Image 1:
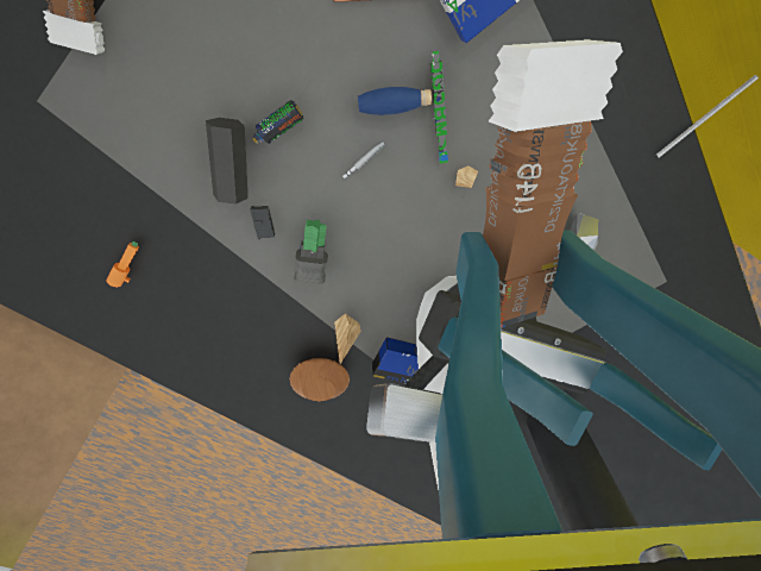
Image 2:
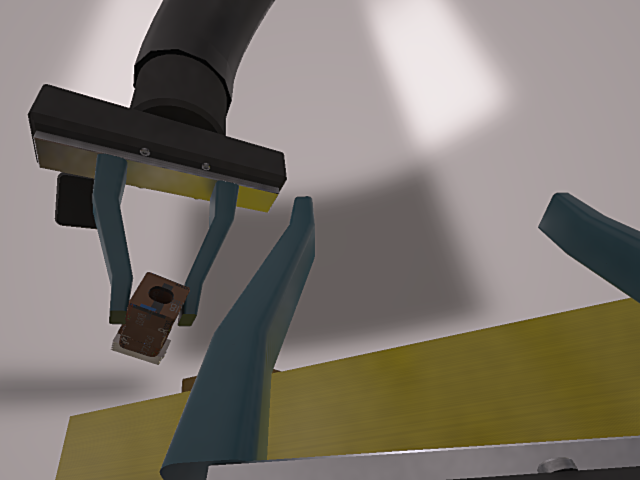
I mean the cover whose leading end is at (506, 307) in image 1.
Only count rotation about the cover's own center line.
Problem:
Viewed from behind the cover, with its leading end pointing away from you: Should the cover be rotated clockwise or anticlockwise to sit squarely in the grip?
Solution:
Clockwise
